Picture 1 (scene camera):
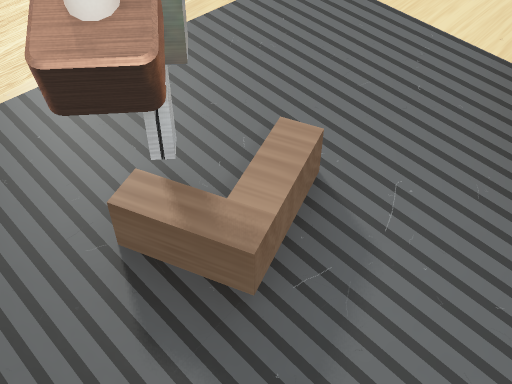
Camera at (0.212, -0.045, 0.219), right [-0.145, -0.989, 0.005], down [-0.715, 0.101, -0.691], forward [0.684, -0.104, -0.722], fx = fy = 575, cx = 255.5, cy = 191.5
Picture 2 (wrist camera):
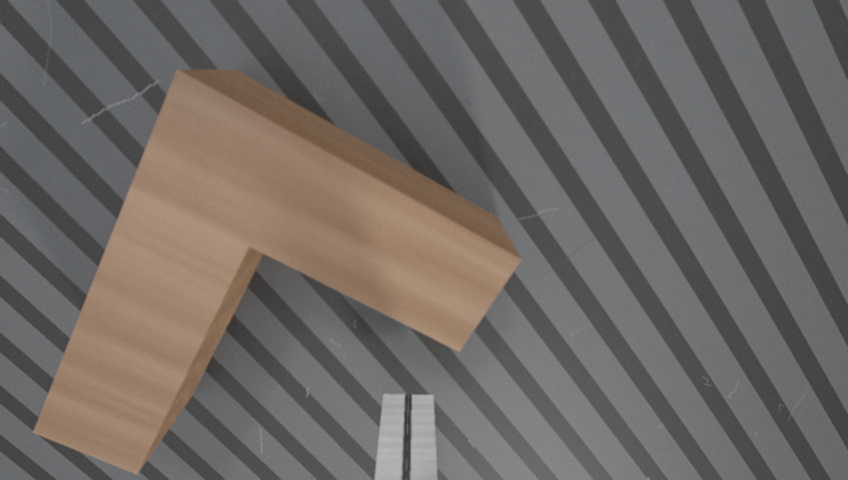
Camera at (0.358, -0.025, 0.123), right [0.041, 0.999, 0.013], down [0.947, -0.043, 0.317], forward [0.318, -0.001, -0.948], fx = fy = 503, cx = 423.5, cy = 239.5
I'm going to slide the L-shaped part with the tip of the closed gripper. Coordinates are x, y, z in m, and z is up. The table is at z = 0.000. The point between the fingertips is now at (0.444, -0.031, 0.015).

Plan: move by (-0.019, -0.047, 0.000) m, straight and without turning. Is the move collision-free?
No

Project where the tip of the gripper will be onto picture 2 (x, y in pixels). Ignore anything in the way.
(213, 365)
